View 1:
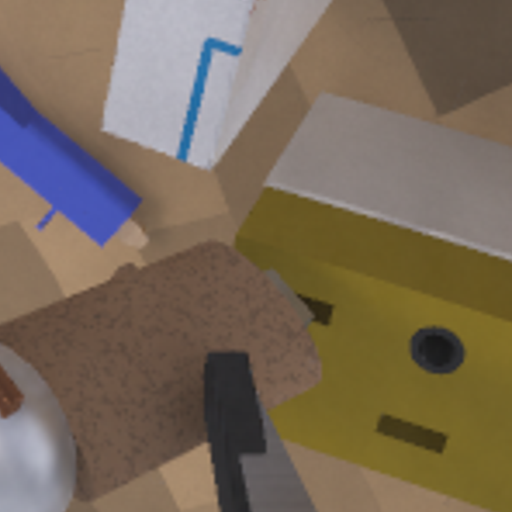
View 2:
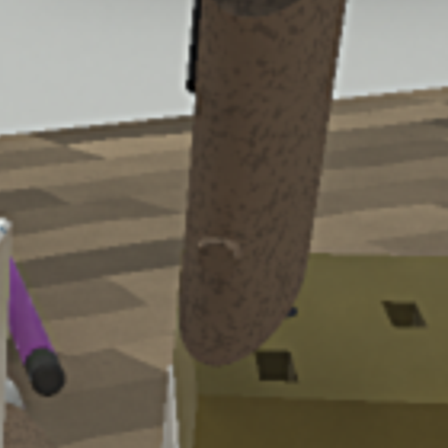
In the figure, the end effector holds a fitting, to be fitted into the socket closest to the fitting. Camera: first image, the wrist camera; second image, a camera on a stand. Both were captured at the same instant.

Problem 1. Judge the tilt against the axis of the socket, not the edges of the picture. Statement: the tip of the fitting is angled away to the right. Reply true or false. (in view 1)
true
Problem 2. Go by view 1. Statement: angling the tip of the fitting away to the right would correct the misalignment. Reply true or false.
false
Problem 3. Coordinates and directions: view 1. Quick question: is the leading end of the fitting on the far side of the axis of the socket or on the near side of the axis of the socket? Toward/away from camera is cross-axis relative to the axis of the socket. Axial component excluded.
near side
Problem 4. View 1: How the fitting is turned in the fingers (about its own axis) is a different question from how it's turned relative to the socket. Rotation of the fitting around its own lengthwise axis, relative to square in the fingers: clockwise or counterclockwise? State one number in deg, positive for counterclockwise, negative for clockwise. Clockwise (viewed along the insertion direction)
-19
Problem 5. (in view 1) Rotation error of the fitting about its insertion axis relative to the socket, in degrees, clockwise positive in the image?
+17
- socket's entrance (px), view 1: (296,304)
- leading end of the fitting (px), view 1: (290,297)
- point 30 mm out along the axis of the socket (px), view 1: (238,414)
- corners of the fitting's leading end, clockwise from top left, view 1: (273,269), (314,315), (307,326), (267,280)
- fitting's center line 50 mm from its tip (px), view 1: (38,412)
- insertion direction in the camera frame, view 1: [0.46, -0.58, 0.68]
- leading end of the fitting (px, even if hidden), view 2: (239,323)
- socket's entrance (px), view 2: (275,365)
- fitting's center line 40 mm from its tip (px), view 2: (272,31)
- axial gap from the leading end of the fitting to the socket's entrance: 5.1 mm
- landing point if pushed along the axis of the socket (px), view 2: (235,364)
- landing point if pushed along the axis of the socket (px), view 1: (299,281)
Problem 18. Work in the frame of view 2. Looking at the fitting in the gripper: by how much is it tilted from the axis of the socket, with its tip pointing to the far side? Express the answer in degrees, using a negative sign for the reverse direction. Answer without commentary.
27
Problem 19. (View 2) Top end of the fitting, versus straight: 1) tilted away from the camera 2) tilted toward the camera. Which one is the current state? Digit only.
2
